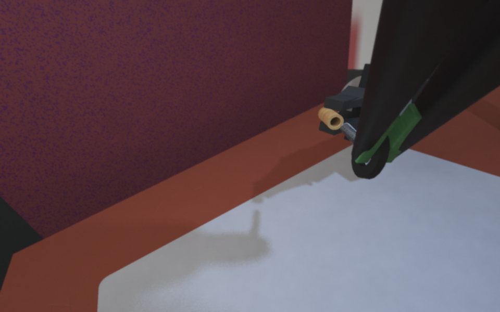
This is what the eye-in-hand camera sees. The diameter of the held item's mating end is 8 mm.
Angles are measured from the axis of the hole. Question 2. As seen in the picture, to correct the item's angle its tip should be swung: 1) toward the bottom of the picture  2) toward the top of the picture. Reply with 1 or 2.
1
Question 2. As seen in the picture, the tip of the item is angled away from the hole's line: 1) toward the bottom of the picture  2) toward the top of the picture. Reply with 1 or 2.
2
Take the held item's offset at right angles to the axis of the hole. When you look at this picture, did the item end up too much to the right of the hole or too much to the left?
right
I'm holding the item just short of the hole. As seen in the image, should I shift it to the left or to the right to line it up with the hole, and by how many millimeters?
To the left, 1.5 mm
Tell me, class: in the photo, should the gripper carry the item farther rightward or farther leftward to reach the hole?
It should carry it farther leftward.
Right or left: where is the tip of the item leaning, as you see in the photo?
right
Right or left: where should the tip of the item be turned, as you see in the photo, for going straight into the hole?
left
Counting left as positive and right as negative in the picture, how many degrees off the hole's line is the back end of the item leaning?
2°
